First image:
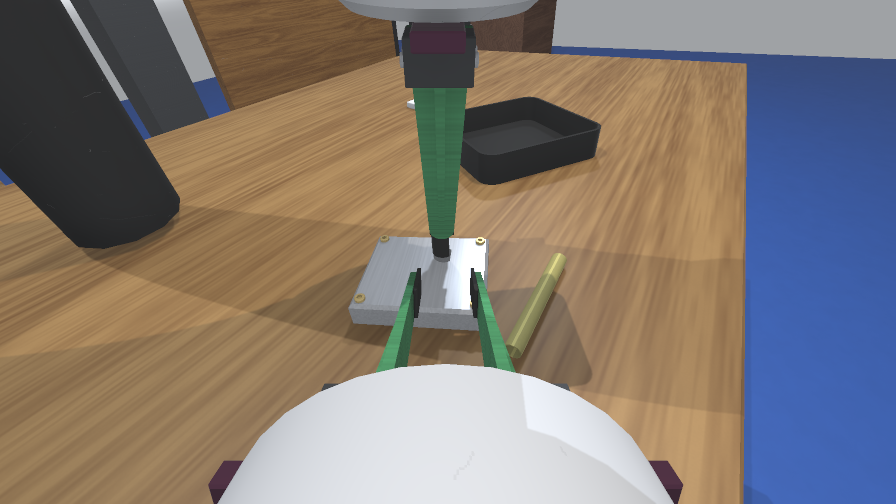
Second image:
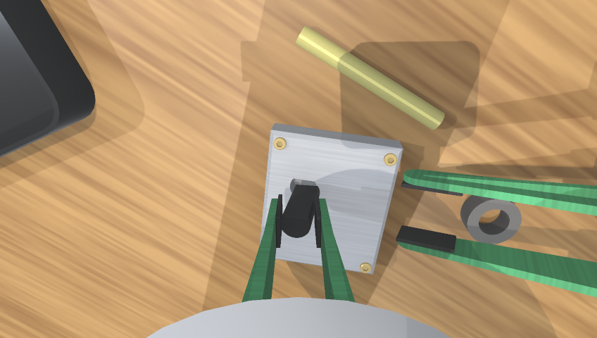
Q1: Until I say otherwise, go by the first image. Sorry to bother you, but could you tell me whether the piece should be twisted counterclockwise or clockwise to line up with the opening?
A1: Clockwise
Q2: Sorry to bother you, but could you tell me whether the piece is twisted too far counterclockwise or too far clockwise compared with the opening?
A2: Counterclockwise
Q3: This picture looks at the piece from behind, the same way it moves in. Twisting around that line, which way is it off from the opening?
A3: Counterclockwise.
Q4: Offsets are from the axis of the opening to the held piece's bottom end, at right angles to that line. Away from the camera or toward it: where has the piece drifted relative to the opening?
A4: Toward it
